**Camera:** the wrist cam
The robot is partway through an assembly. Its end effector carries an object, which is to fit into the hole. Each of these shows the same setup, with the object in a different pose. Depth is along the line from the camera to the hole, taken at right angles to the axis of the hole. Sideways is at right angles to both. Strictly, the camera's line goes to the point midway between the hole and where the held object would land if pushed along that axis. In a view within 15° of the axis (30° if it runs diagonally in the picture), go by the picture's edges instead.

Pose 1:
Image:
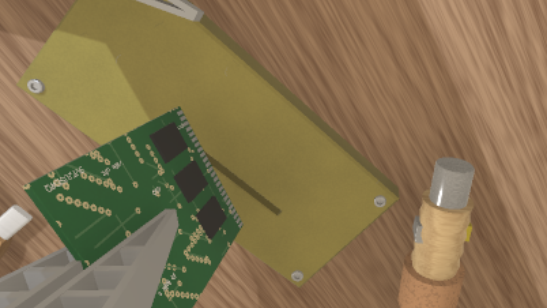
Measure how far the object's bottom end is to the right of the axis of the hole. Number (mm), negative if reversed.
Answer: -5.2
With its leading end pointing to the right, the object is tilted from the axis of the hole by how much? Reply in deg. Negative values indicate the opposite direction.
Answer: 2
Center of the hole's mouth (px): (226, 173)
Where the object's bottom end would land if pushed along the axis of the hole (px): (215, 165)

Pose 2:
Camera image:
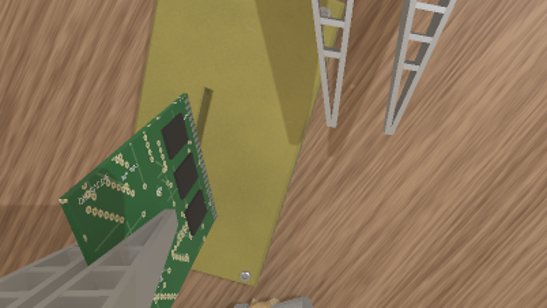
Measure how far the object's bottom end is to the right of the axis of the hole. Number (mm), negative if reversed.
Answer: 7.0
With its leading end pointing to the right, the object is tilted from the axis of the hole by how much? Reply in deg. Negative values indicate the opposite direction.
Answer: -3
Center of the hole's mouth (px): (194, 150)
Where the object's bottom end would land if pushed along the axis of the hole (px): (212, 149)

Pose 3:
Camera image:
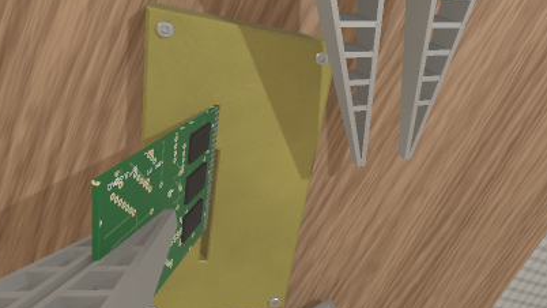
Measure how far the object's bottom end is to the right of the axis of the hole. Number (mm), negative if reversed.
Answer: 0.8
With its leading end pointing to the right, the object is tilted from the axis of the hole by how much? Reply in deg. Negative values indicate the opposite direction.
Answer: 20
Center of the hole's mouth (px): (208, 208)
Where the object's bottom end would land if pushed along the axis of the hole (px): (211, 167)

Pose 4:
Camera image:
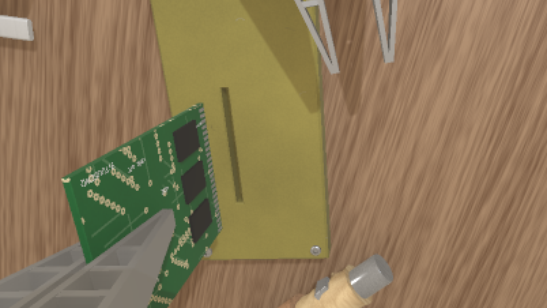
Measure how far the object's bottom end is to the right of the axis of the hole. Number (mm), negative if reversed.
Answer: 0.0
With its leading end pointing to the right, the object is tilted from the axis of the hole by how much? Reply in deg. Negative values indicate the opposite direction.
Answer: 0
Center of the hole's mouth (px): (232, 148)
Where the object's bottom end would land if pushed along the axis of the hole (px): (232, 148)

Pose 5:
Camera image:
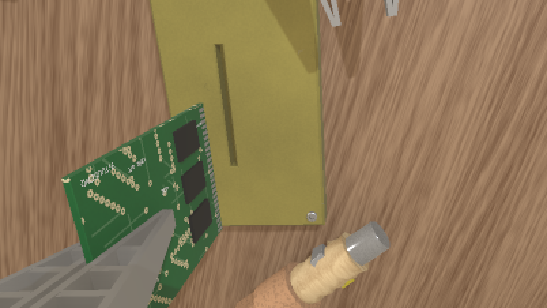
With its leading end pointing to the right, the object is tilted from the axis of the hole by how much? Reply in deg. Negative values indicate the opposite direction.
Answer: 1
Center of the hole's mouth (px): (226, 109)
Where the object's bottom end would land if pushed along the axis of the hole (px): (230, 146)

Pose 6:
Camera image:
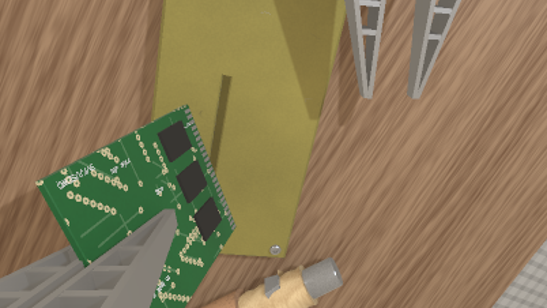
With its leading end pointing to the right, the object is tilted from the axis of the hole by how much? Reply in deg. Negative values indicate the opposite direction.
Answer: 16
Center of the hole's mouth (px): (216, 139)
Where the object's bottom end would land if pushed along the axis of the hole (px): (215, 153)

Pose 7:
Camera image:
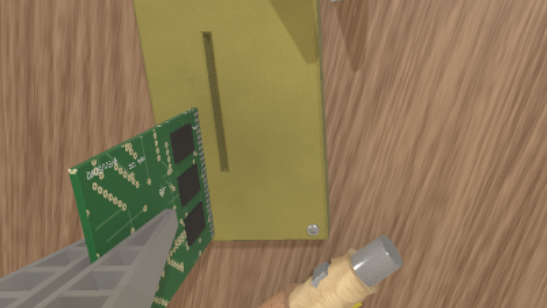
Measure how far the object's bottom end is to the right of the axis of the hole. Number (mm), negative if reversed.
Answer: -5.7
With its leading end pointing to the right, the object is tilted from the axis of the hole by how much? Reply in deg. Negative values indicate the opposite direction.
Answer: -3
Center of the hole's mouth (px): (215, 106)
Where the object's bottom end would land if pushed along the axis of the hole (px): (208, 169)

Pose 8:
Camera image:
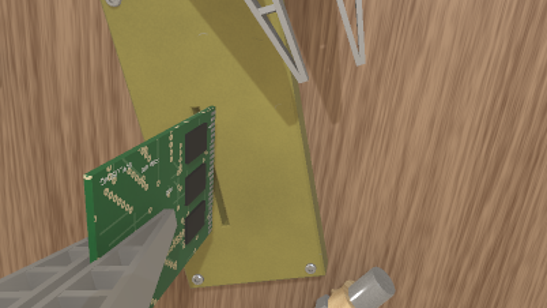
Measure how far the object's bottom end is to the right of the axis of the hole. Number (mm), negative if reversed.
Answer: 5.3
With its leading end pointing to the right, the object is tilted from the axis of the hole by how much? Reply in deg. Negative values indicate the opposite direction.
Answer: 0
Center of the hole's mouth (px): (211, 170)
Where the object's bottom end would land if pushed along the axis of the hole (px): (223, 159)
